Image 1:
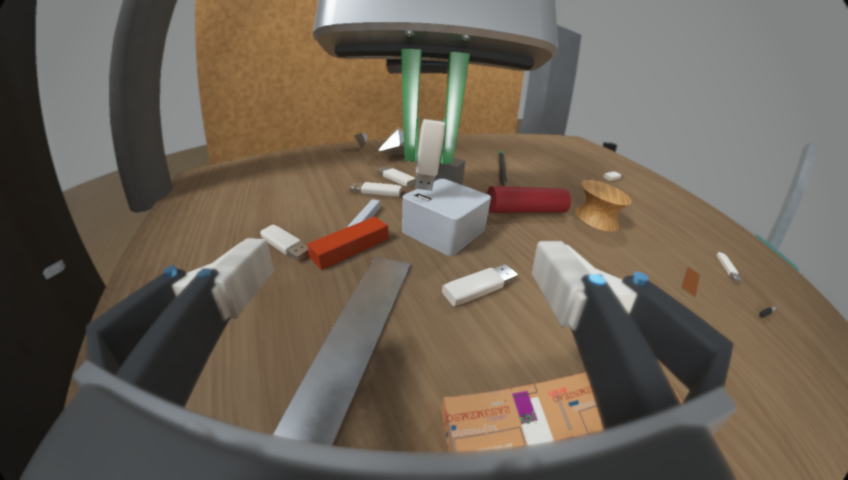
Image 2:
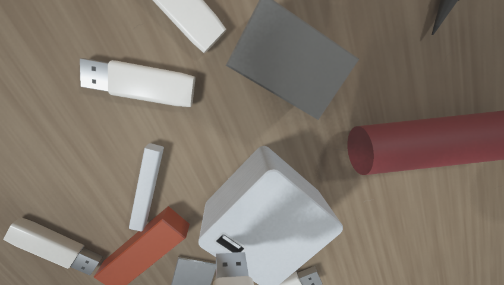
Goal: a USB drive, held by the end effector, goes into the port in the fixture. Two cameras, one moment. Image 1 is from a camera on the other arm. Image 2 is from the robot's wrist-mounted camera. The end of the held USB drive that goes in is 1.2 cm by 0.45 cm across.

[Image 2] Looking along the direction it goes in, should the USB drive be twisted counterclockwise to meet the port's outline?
No.
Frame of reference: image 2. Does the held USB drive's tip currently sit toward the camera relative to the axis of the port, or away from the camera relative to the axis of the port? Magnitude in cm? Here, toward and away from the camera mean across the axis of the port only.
toward, 0.01 cm
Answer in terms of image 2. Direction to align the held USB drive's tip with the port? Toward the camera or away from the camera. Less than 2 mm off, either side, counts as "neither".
neither
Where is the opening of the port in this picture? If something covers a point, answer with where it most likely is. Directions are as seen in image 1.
[423, 197]
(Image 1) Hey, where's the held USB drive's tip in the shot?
[423, 188]
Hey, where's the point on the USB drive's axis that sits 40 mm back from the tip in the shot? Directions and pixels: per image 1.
[432, 133]
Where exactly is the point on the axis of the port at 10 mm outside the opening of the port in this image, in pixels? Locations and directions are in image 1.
[423, 184]
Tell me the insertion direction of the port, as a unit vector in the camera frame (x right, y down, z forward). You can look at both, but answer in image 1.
[-0.06, 0.83, 0.56]
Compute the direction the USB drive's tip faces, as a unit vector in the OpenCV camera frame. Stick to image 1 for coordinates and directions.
[-0.14, 0.79, 0.59]
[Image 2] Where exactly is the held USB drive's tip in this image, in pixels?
[230, 256]
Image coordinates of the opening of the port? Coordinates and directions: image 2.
[230, 244]
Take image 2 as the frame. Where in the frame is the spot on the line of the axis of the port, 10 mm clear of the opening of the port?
[230, 263]
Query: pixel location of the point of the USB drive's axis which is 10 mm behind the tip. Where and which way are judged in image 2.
[232, 278]
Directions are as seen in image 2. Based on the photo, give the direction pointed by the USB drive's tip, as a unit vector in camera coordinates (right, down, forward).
[-0.12, -0.37, 0.92]
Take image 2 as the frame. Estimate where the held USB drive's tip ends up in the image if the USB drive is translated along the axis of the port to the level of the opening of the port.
[230, 244]
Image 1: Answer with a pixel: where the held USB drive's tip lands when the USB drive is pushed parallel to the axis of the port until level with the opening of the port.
[423, 197]
